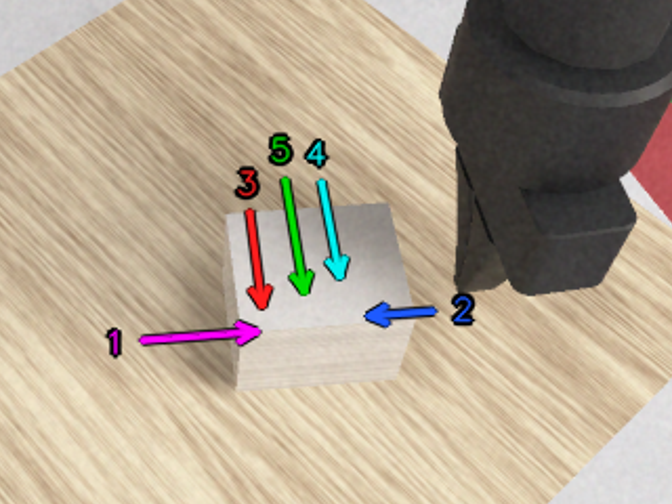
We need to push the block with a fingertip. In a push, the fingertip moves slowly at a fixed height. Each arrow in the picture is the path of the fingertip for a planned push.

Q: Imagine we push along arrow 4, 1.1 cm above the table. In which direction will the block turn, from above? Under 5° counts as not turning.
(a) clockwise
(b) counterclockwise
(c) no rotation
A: a
